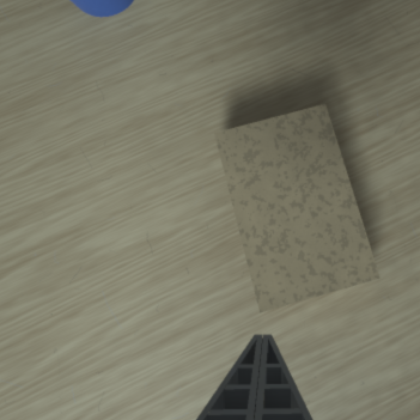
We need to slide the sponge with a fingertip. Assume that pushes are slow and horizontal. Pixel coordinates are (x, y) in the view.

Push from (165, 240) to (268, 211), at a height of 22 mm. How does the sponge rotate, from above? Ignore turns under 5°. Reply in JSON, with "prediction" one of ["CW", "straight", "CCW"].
{"prediction": "straight"}
